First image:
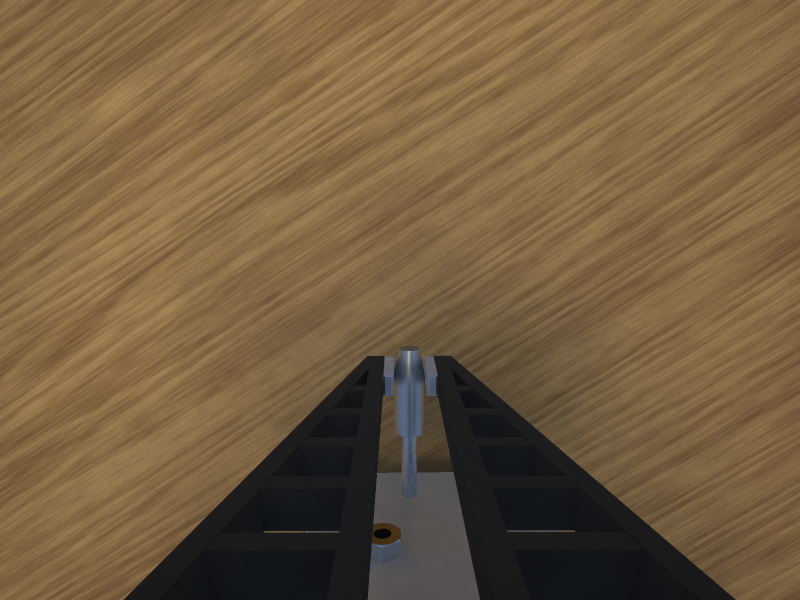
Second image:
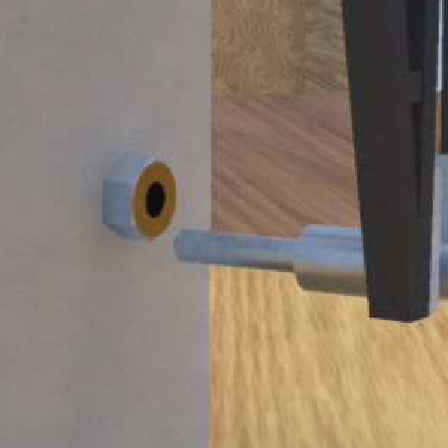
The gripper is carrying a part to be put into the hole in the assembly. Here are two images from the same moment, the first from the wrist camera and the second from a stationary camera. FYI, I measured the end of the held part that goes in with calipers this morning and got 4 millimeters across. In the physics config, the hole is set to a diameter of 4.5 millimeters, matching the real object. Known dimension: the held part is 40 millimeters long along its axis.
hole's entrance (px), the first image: x=382, y=533
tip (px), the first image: x=409, y=495
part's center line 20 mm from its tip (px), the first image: x=409, y=423
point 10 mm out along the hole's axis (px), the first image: x=382, y=497
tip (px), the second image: x=180, y=244
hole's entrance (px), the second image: x=155, y=199
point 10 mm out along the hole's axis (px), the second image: x=223, y=206
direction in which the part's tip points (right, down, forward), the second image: [-0.86, -0.06, 0.51]
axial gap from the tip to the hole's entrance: 8.2 mm
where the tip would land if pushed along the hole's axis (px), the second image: x=123, y=238
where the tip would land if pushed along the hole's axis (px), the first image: x=409, y=524

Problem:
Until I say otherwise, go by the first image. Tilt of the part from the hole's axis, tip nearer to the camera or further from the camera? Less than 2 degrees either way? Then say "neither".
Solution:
neither

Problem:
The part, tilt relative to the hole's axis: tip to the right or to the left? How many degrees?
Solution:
0 degrees

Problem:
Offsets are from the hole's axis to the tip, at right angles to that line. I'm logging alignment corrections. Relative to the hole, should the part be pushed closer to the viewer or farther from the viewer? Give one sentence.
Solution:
It should be pushed closer to the viewer.

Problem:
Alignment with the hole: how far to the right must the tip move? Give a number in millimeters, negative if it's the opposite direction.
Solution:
-6.9
